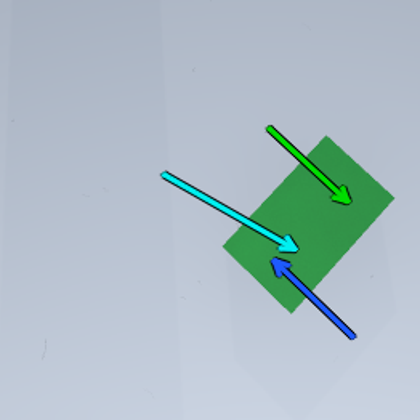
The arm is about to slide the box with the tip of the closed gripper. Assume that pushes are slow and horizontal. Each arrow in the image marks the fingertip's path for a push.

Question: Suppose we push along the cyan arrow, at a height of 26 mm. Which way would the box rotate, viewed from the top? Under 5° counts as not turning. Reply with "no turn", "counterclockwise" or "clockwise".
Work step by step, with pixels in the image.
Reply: The push goes from [164, 174] to [294, 249].
In the image, it goes mostly right.
The center of mass is at [305, 222].
The push's line passes below the center of mass.
Pushing right, below the center of mass, turns it counterclockwise.
Answer: counterclockwise
